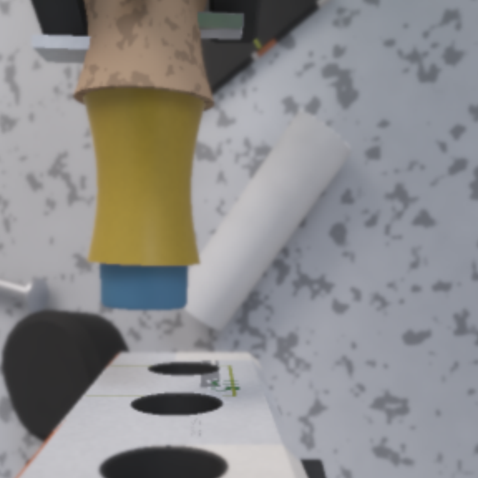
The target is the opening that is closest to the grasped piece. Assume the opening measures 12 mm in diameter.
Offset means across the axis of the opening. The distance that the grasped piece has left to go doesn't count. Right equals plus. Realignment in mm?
4.1 mm

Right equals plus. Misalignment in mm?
-4.1 mm

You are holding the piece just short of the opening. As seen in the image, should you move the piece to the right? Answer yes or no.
Yes

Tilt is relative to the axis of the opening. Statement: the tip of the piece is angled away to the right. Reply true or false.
false

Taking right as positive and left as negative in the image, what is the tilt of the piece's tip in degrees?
-2°
